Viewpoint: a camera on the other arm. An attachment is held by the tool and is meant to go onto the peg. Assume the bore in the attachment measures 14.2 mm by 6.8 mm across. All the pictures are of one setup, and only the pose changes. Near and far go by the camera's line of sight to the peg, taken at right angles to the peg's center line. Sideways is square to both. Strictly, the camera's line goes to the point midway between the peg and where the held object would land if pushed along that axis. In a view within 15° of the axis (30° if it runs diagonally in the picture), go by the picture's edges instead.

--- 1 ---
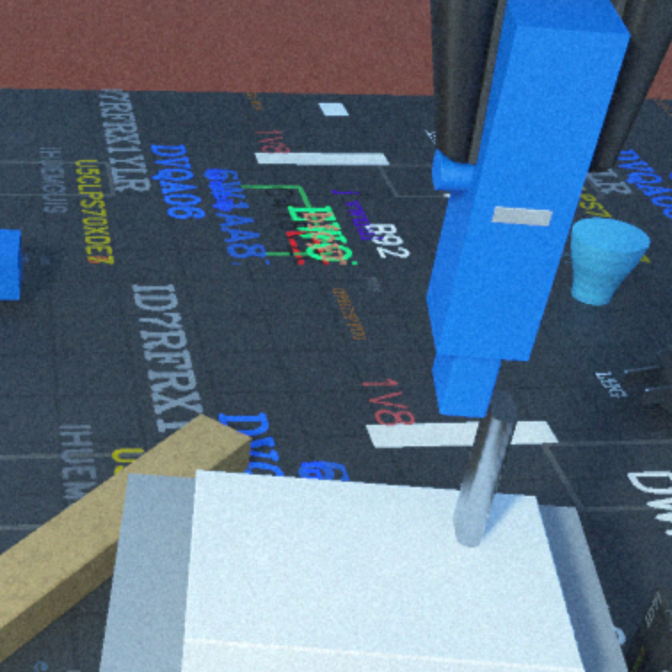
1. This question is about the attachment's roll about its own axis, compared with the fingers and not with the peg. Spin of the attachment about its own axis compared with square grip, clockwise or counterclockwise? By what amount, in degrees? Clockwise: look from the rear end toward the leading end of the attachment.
0 deg
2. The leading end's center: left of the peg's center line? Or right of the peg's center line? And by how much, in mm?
left, 9.8 mm
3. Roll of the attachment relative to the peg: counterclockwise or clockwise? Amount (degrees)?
0 deg
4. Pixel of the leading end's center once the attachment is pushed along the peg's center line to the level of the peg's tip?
[457, 395]
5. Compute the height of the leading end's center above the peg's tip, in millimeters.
0.5 mm

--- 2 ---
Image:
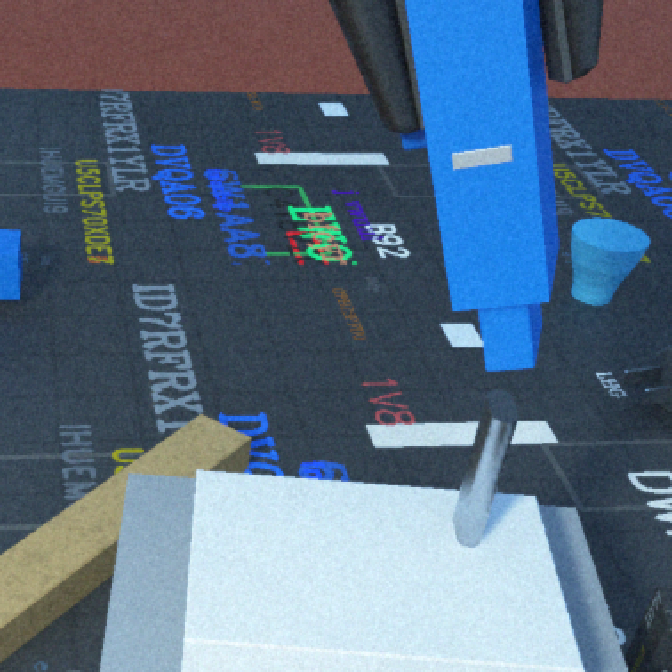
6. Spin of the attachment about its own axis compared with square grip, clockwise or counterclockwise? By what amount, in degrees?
clockwise, 23 deg
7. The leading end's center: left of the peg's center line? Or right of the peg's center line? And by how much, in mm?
left, 0.9 mm
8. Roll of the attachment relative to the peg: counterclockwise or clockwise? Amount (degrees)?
clockwise, 15 deg
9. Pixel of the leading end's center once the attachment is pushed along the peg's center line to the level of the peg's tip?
[499, 399]
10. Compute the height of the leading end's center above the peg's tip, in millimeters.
13.0 mm

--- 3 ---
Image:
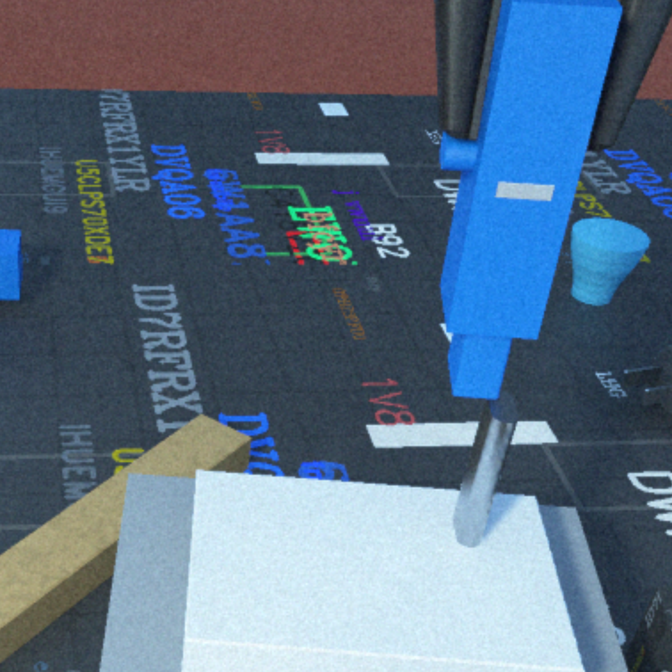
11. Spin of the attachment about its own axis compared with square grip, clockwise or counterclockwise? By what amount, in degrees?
0 deg
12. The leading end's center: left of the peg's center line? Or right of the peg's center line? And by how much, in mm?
left, 7.9 mm
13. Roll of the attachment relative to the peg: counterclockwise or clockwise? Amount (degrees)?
clockwise, 3 deg
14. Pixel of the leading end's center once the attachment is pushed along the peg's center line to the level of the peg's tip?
[471, 379]
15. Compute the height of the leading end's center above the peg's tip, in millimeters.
0.5 mm

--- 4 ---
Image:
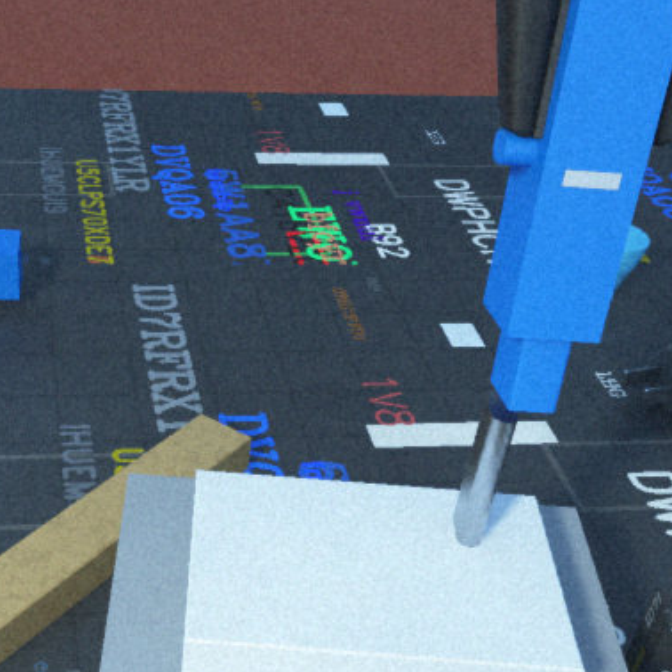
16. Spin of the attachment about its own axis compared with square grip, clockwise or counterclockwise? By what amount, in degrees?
0 deg
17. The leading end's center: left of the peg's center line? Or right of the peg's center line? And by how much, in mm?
right, 3.3 mm
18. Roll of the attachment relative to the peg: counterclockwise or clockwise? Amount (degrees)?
counterclockwise, 2 deg
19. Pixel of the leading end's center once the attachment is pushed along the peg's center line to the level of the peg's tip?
[516, 413]
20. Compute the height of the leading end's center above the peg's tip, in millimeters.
4.2 mm
